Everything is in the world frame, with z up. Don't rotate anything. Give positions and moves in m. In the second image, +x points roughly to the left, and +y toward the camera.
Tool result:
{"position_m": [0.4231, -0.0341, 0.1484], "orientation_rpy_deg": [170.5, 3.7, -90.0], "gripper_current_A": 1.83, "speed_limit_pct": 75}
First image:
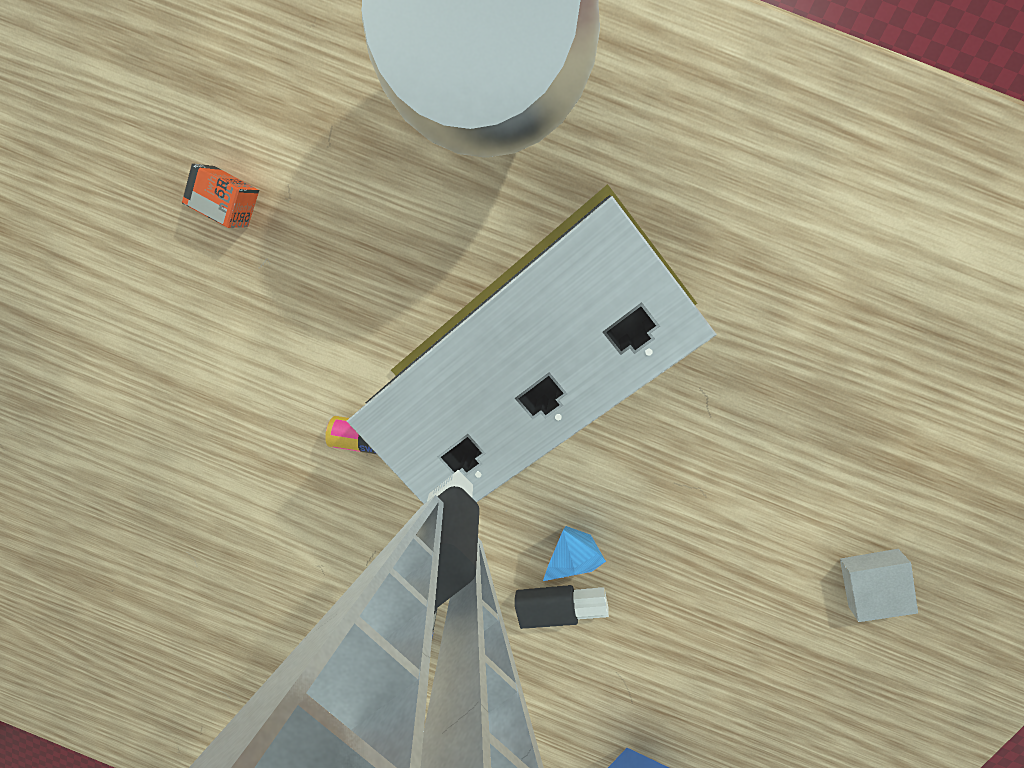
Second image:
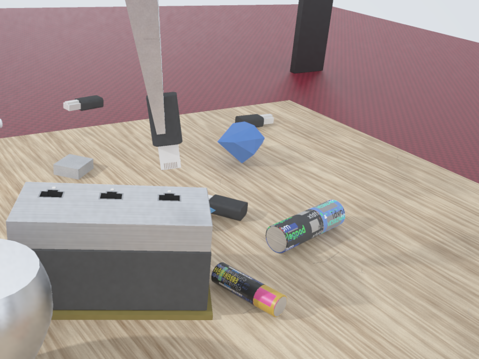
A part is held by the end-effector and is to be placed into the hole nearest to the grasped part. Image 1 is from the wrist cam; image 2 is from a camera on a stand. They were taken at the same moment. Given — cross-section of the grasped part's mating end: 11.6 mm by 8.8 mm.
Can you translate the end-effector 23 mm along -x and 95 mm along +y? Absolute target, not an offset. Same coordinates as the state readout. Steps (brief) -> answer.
Now at [0.4231, -0.0341, 0.1484]
Move by [-0.0230, 0.0950, 0.0000]
x: 0.4231 - 0.0230 = 0.4001
y: -0.0341 + 0.0950 = 0.0609
z: 0.1484 + 0.0000 = 0.1484
Answer: [0.4001, 0.0609, 0.1484]
